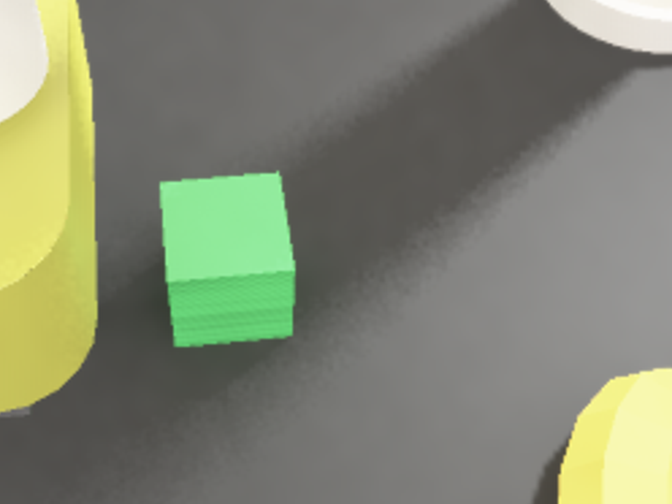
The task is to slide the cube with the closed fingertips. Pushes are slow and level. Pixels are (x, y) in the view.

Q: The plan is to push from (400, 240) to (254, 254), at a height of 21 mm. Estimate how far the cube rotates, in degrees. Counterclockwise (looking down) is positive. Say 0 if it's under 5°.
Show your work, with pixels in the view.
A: In the view, it goes mostly left.
The center of mass is at (227, 260). Projected to the push's height, it's at (226, 256).
The push's line passes through the center of mass.
Pushing left, through the center of mass, slides it with almost no turn.
Answer: 0
